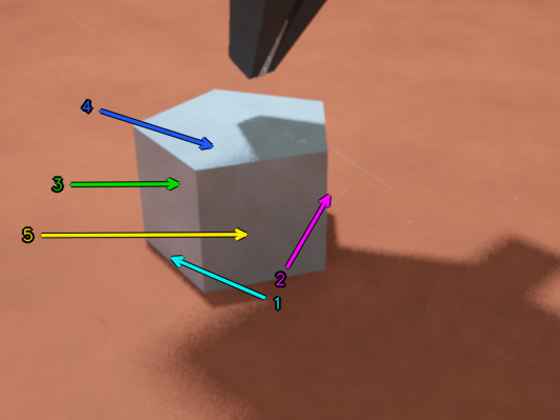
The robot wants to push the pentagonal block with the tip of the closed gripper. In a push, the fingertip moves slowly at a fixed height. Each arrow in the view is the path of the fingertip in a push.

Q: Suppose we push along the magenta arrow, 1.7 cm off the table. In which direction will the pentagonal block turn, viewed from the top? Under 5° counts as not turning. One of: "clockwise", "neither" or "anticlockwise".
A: anticlockwise
